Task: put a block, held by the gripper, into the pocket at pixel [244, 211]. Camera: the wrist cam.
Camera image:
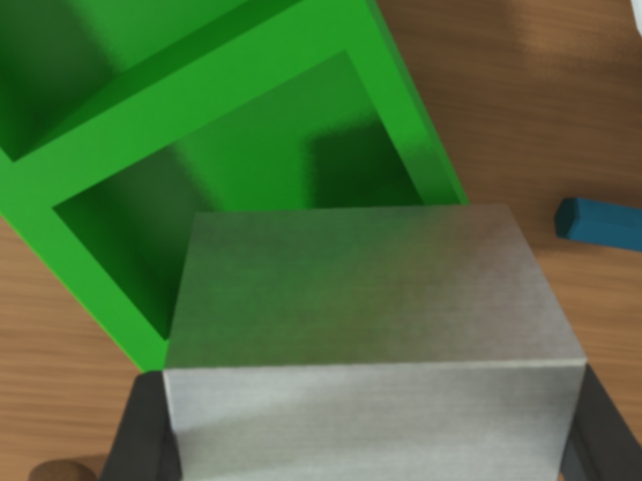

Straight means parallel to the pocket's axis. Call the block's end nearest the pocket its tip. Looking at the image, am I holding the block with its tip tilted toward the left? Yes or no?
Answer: No

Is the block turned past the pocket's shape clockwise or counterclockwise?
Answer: clockwise

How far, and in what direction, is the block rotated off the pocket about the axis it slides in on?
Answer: 26 degrees clockwise

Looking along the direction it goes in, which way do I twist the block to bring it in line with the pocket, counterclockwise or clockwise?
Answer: Twist it 26° counterclockwise.

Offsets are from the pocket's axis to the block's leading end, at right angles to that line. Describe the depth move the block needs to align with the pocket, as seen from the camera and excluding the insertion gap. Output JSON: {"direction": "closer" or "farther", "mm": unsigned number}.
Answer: {"direction": "closer", "mm": 16.2}

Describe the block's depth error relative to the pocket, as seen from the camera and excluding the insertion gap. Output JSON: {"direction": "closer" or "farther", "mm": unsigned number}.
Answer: {"direction": "farther", "mm": 16.2}

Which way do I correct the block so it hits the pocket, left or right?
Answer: left

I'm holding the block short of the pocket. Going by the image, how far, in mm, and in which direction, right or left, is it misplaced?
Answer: 16.2 mm, right
